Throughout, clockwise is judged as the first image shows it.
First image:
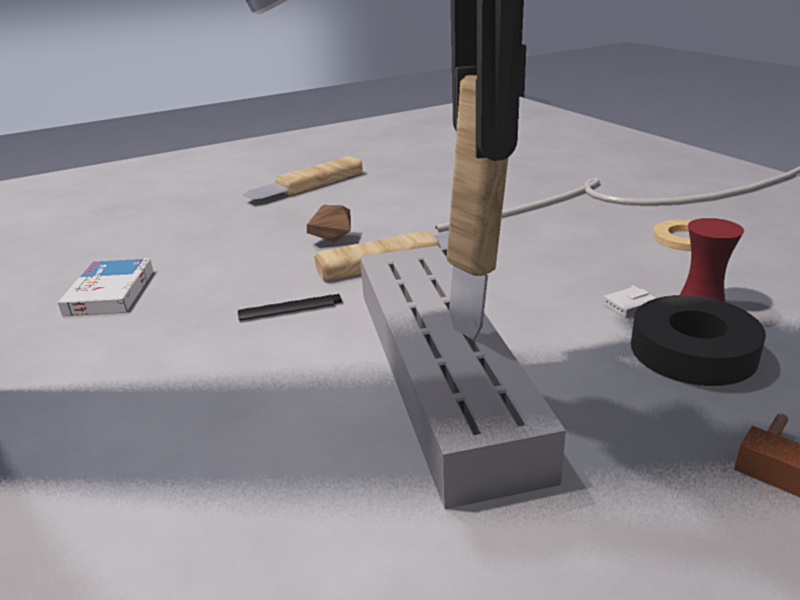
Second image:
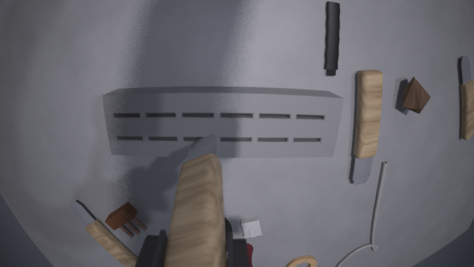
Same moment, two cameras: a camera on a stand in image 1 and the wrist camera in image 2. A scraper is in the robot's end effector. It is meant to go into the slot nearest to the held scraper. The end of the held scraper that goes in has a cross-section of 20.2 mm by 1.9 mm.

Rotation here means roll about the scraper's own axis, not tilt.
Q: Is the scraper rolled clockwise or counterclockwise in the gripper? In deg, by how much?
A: counterclockwise, 25 deg
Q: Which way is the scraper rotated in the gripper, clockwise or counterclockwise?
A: counterclockwise
